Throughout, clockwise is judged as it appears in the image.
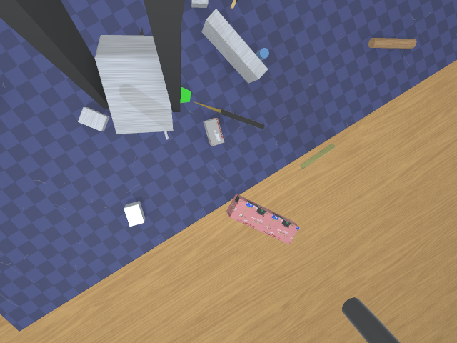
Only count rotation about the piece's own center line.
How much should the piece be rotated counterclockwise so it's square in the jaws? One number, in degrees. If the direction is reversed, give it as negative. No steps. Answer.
-8
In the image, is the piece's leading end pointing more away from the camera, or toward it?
Away
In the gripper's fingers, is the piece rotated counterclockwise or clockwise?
Counterclockwise
